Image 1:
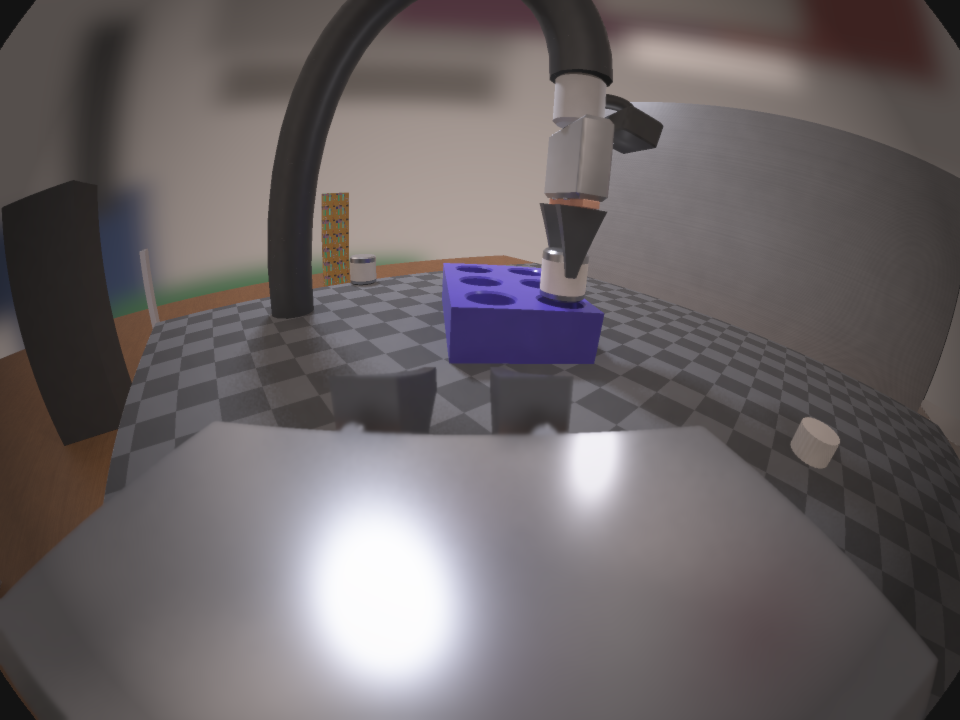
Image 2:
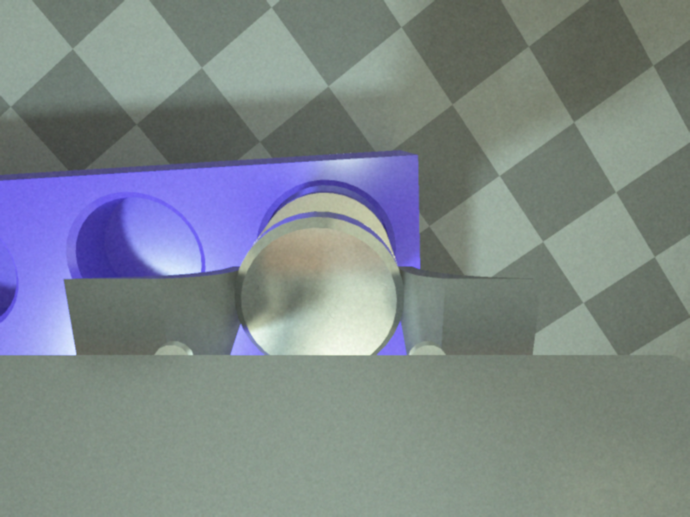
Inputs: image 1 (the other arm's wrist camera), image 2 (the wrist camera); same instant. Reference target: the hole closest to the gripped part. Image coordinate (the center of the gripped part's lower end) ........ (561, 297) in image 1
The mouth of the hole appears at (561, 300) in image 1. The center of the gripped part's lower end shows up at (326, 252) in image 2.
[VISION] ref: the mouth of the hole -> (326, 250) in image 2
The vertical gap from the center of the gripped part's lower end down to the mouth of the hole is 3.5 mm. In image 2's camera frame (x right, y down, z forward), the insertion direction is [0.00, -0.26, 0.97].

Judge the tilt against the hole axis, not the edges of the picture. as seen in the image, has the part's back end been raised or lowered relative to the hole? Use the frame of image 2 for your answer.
it's been lowered.
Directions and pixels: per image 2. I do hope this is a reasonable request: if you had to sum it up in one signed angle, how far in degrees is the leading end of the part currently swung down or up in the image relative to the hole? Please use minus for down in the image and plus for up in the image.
+2.0°
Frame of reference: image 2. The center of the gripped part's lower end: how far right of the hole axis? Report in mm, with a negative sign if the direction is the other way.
0.1
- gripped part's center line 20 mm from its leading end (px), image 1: (564, 275)
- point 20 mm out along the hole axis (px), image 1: (564, 279)
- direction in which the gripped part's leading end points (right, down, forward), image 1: [-0.03, 0.90, 0.43]
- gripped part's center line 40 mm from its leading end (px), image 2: (319, 300)
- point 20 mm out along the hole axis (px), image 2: (323, 267)
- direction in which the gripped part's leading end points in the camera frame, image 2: [0.00, -0.30, 0.96]
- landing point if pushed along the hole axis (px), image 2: (326, 249)
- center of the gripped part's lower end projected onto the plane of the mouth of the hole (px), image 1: (561, 300)
